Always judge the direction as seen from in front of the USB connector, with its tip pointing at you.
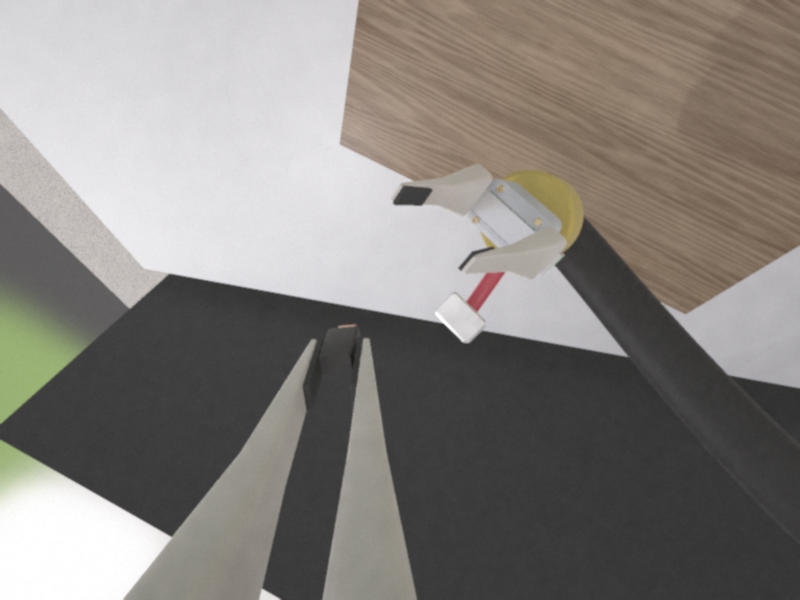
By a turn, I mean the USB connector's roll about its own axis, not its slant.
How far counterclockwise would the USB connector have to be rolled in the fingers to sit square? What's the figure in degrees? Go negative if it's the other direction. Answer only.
5.4
